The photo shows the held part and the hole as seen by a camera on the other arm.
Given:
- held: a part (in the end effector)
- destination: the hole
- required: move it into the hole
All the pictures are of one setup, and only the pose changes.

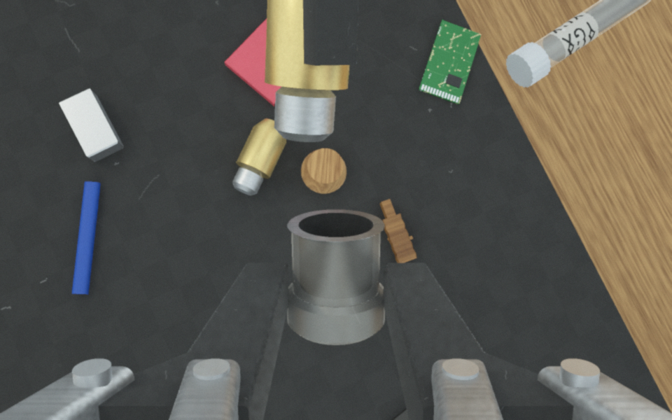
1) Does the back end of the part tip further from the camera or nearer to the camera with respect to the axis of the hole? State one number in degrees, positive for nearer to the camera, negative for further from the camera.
0
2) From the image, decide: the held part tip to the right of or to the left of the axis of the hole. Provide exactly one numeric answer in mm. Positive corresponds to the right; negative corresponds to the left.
-8
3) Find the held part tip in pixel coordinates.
(303, 138)
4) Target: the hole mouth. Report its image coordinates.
(335, 224)

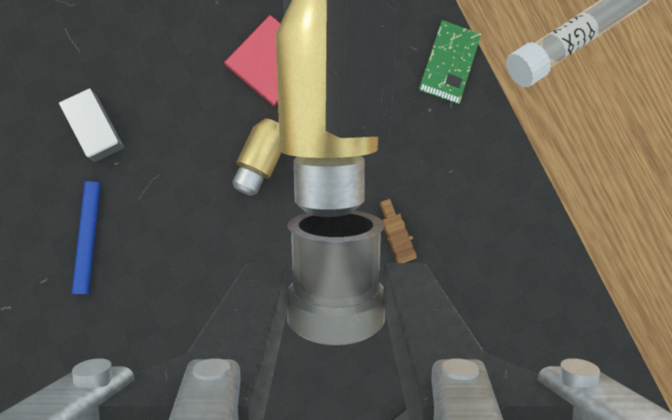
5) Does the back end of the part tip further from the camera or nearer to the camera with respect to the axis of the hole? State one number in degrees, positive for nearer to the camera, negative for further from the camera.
-2
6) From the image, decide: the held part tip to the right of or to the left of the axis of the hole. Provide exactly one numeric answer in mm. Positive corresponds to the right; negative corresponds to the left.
-1
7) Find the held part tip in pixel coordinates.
(329, 210)
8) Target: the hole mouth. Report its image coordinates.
(335, 224)

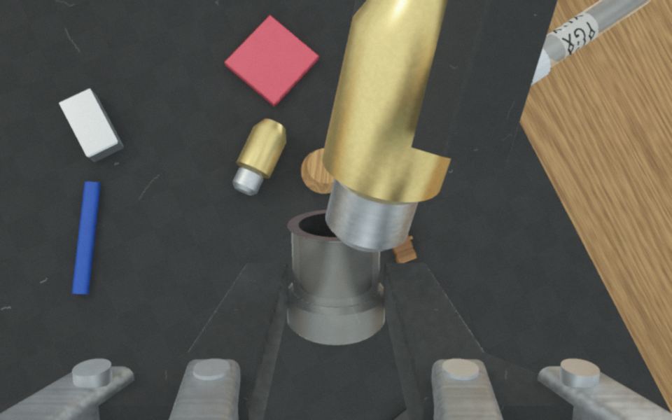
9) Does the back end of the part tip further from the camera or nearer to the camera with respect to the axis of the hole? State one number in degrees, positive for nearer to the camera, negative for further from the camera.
12
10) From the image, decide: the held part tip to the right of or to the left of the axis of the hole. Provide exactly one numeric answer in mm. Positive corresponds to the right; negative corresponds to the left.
6
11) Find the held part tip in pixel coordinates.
(363, 234)
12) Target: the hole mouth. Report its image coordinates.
(335, 224)

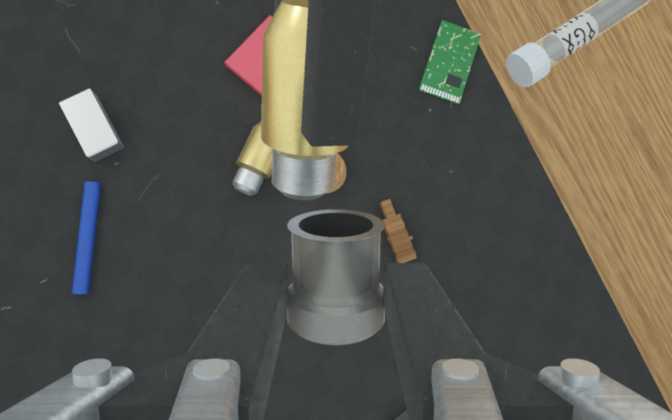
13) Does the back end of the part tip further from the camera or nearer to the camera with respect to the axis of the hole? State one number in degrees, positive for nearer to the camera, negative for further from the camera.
10
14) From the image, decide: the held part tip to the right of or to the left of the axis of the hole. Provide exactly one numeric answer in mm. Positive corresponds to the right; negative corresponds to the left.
-8
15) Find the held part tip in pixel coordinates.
(302, 190)
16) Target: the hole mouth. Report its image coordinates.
(335, 224)

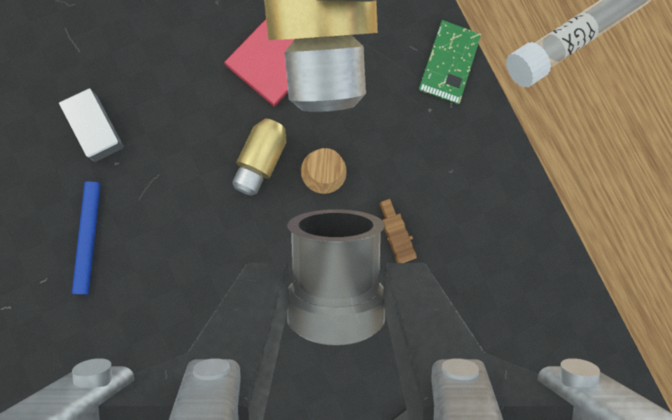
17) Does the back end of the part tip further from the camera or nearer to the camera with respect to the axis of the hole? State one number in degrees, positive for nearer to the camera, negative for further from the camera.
0
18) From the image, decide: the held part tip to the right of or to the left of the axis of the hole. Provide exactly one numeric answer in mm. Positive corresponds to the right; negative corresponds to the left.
-2
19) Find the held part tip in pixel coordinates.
(328, 107)
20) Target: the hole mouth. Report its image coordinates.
(335, 224)

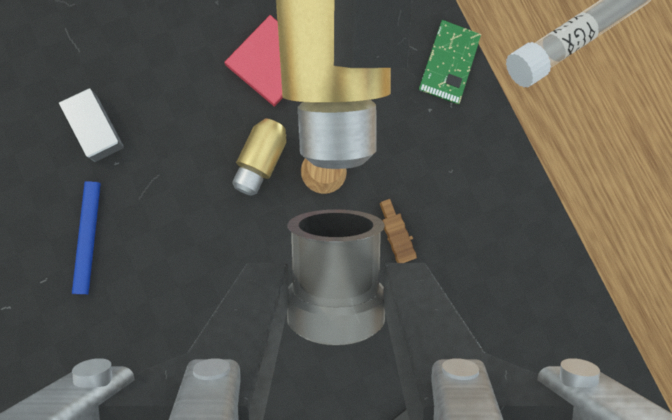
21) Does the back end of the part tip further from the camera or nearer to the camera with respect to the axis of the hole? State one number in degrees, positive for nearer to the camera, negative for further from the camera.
2
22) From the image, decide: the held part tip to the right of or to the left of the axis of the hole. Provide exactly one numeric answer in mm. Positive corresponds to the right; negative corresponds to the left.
1
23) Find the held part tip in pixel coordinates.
(338, 161)
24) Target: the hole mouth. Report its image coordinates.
(335, 224)
